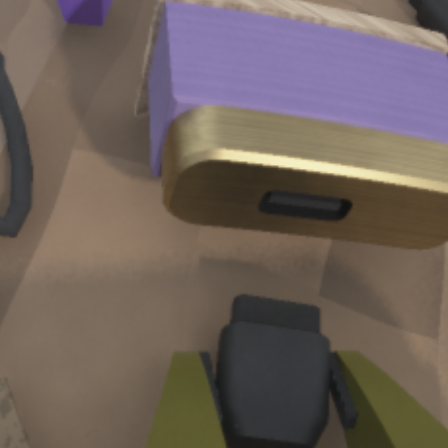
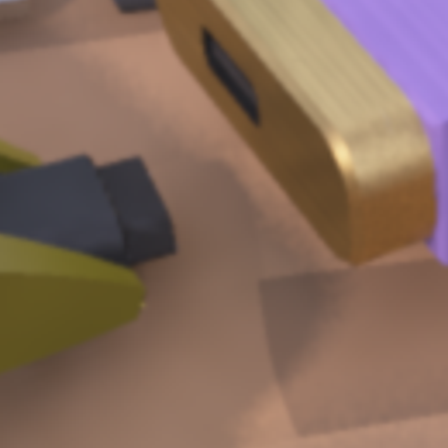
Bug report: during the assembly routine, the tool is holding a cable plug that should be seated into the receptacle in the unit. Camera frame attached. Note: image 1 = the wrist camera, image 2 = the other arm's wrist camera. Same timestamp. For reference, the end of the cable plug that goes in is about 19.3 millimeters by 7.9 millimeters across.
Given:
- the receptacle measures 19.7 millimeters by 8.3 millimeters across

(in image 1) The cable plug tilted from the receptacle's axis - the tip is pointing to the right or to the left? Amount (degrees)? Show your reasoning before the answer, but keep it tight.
Tip at [275, 307]
30 mm back along its center line: [268, 439]
If it were straight, that would be at [286, 440]
The difference has a component of 17.8 px to the left
At about 4.91 px/mm, that's 17.8 / 4.91 = 3.6 mm
Its back end leans asin(3.6 / 30) = 7° that way, so its tip points to the right
Answer: Right, 7°
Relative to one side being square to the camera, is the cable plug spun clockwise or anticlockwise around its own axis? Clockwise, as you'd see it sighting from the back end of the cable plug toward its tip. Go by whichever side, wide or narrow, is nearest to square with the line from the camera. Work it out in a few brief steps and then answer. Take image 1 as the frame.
Across its tip, its midline runs from [232, 301] to [317, 314]
Square to the camera, that would run from [232, 305] to [319, 310]
So it's rolled about 13° clockwise
Answer: Clockwise
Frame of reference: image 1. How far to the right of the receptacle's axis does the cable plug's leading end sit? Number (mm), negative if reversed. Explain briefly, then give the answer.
Tip at [275, 307], receptacle at [305, 206]
Gap along the axis ≈ 13.4 mm
Pushed straight in, it lands at [270, 255]
Its miss has a component of 41.9 px to the left
Scale that way ≈ 4.59 px/mm
Offset = 41.9 / 4.59 = 9.1 mm
Answer: -9.1
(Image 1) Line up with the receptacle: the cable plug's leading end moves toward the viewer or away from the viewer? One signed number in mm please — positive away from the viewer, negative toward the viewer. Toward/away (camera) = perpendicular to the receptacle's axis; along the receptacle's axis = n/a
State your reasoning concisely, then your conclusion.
Image 1: tip at [275, 307], receptacle at [305, 206]
Image 2: tip at [158, 203], receptacle at [230, 75]
Let g be the gap along the axis, d the offset away from image 1's camera, and s the offset to the right in image 1
s ≈ -9.1 mm
In image 1 it looks 20.9 mm out along the axis: 0.82 g + 0.56 d + 0.02 s = 20.9
In image 2 it looks 14.5 mm across the axis (down is positive): 0.96 d + 0.27 s = 14.5
Solving: g = 13.6 mm, d = 17.7 mm
Answer: -17.7
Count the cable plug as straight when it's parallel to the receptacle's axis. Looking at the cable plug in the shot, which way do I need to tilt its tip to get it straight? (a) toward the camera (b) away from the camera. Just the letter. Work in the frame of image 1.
a
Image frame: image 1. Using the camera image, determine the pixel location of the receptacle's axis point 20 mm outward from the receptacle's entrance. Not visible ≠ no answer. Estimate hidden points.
[318, 292]
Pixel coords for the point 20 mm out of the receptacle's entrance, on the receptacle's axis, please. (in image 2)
[104, 120]
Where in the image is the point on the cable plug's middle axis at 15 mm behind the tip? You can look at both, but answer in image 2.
[61, 230]
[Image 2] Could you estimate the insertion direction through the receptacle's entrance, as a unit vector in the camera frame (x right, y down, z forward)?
[0.87, -0.35, 0.34]
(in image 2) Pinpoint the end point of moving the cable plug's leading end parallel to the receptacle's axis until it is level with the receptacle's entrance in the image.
[238, 174]
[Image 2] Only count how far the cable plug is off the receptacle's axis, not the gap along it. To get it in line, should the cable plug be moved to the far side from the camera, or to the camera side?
To the camera side, 13.9 mm.
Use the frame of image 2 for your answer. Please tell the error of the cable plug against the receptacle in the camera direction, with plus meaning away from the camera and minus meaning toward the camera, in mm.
+13.9 mm
